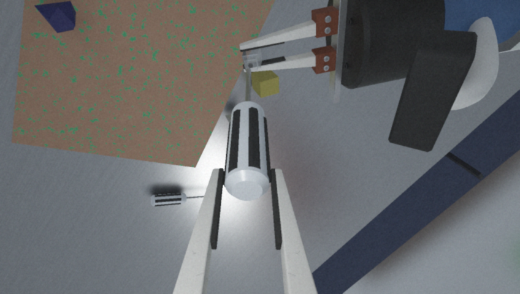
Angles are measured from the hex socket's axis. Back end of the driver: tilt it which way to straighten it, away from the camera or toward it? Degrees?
Away from the camera, 4°

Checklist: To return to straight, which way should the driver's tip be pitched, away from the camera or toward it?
The tip should be pitched 4° toward the camera.

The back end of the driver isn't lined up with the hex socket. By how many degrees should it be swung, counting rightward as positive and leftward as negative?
-5°
